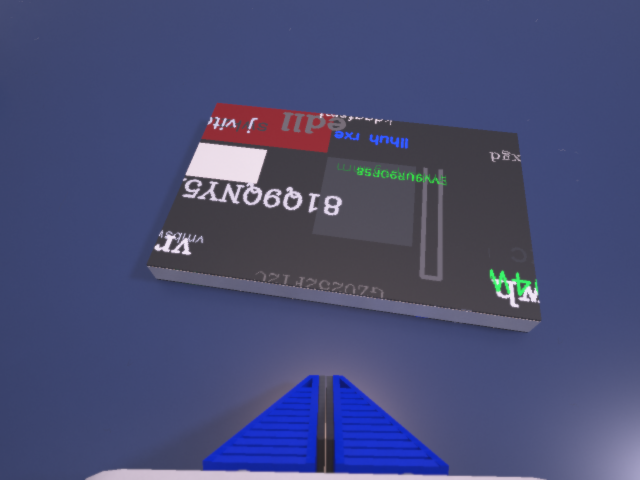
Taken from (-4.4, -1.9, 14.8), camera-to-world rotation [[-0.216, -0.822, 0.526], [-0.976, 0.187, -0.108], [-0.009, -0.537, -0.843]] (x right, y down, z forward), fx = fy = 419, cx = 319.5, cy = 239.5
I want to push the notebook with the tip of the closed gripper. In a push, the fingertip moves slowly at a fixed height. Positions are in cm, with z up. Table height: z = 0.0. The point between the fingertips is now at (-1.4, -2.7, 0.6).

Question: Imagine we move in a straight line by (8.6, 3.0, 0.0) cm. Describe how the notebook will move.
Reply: It slides, and turns clockwise by about 25° (seen from above).

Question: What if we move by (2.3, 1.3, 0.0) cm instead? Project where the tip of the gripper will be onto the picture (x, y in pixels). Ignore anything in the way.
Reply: (274, 332)
